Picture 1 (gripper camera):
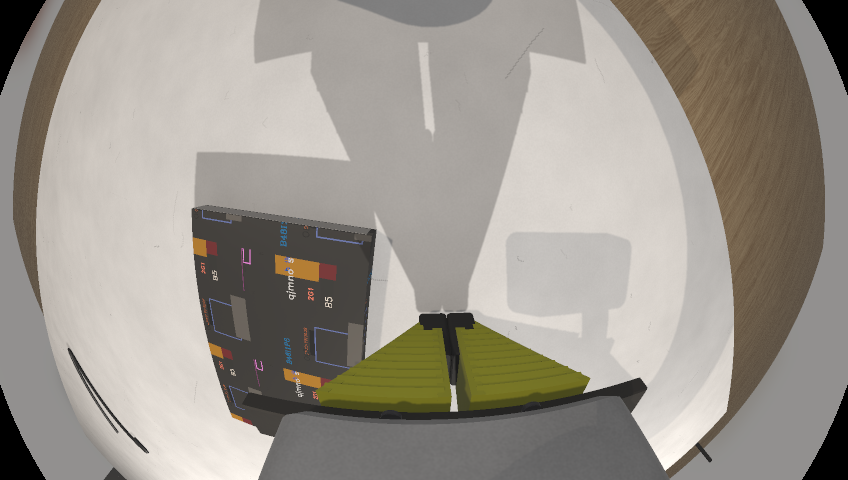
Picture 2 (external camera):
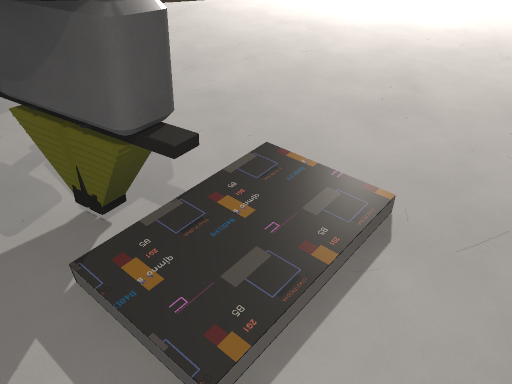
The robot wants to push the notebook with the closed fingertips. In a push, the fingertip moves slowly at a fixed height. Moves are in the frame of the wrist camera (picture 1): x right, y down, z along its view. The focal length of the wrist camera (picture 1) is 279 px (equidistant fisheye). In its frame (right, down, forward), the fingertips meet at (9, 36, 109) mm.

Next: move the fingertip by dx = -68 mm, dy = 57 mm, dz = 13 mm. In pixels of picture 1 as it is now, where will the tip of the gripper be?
(313, 413)

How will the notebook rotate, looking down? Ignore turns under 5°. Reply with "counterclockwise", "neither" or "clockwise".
clockwise
